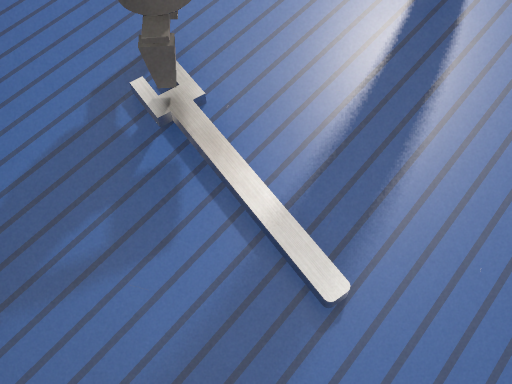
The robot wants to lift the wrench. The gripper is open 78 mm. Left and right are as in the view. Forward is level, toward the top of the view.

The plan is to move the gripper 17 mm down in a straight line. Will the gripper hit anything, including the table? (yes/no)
yes
